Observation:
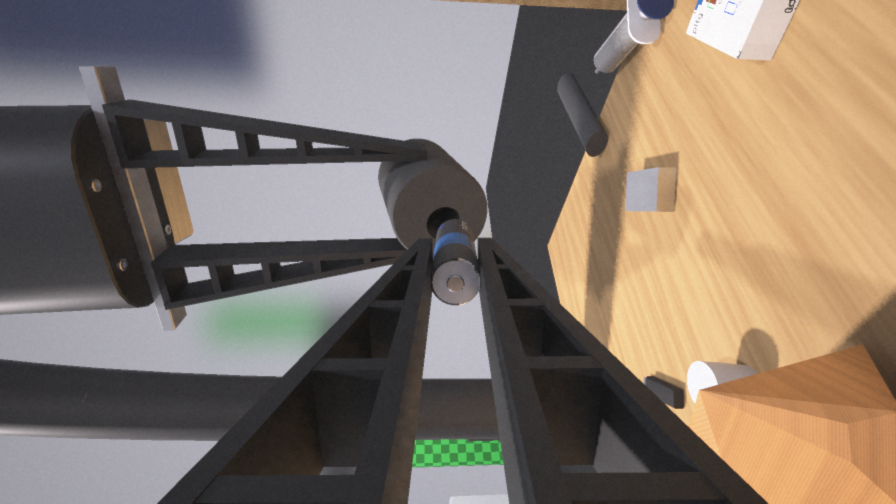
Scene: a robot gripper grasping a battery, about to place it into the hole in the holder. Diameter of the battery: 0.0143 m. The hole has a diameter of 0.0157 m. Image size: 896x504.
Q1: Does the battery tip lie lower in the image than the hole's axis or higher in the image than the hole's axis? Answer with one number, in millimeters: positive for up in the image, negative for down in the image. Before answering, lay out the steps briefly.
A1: Leading end at (454, 236), hole at (444, 224)
Gap along the axis ≈ 19.7 mm
Pushed straight in, it lands at (443, 219)
Its miss has a component of 4.8 px up in the image
Scale that way ≈ 2.16 px/mm
Offset = 4.8 / 2.16 = 2.2 mm
=> +2.2

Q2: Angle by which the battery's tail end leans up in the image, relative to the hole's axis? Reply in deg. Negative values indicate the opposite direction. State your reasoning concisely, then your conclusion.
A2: Leading end at (454, 236)
50 mm back along its center line: (455, 282)
If it were straight, that would be at (496, 302)
The difference has a component of 21.8 px up in the image
At about 3.04 px/mm, that's 21.8 / 3.04 = 7.2 mm
Its tail end leans asin(7.2 / 50) = 8° that way, so its leading end points down in the image
=> +8
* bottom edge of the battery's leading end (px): (454, 254)
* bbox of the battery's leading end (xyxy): [436, 219, 473, 254]
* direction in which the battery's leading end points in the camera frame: [0.01, -0.27, 0.96]
